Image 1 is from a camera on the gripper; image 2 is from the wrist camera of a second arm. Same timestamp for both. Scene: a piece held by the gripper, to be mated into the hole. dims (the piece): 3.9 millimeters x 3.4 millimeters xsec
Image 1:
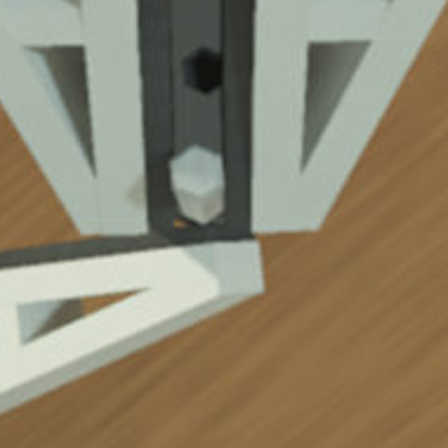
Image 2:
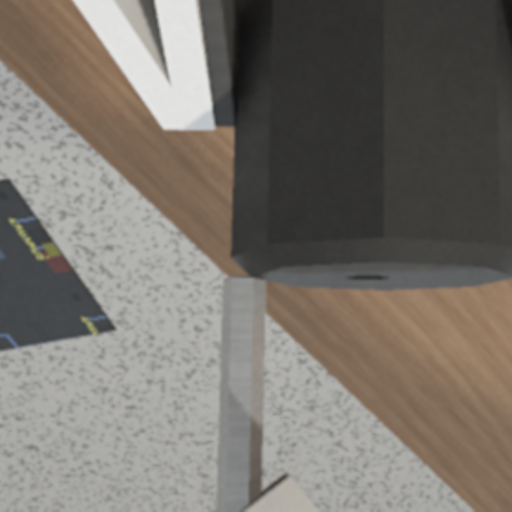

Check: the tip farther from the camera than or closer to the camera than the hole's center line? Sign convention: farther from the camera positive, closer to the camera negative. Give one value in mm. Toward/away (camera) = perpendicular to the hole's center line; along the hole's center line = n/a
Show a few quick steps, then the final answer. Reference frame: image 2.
Tip at (244, 277), hole at (367, 277)
Gap along the axis ≈ 0.2 mm
Pushed straight in, it lands at (244, 275)
Its miss has a component of 1.1 px closer to the camera
Scale that way ≈ 1.18 px/mm
Offset = 1.1 / 1.18 = 0.9 mm
=> -0.9

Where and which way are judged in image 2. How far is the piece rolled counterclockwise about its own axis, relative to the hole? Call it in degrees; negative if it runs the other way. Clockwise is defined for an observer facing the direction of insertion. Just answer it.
0

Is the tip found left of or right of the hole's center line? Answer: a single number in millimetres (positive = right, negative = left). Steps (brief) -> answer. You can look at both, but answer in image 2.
Tip at (244, 277), hole at (367, 277)
Gap along the axis ≈ 0.2 mm
Pushed straight in, it lands at (244, 275)
Its miss has a component of 122.4 px left
Scale that way ≈ 11.03 px/mm
Offset = 122.4 / 11.03 = 11.1 mm
=> -11.1
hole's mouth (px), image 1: (205, 70)
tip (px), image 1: (201, 200)
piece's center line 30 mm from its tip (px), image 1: (197, 174)
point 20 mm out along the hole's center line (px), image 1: (205, 36)
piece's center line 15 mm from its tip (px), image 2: (240, 451)
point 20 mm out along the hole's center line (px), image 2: (366, 508)
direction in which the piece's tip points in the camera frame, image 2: [0.00, -0.96, 0.29]
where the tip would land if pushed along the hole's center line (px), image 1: (201, 201)

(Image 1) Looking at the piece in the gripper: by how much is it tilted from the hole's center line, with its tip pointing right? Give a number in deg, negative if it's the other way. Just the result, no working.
1

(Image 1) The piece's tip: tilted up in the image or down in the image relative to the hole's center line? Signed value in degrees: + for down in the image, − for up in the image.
0

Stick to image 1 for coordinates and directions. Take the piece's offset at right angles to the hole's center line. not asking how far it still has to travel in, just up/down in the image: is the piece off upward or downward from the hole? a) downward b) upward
a

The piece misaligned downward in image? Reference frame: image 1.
Yes
